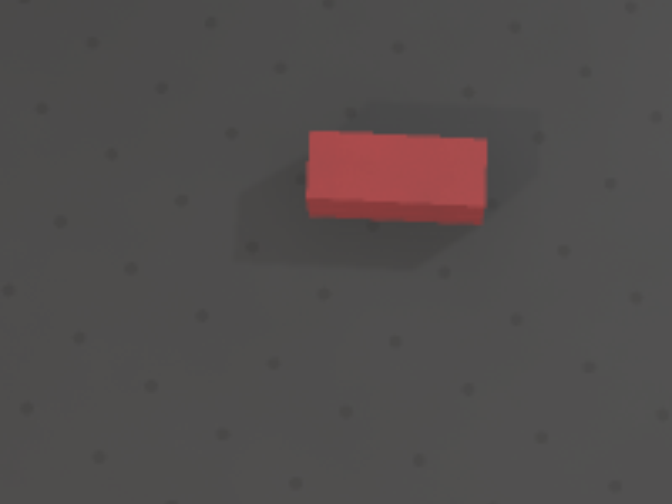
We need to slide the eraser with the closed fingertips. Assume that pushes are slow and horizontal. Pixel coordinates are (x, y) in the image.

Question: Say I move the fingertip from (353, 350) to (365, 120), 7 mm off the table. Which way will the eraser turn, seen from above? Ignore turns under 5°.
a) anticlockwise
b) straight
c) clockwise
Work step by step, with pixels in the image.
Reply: In the image, it goes mostly up.
The center of mass is at (397, 178).
The push's line passes left of the center of mass.
Pushing up, left of the center of mass, turns it clockwise.
Answer: c
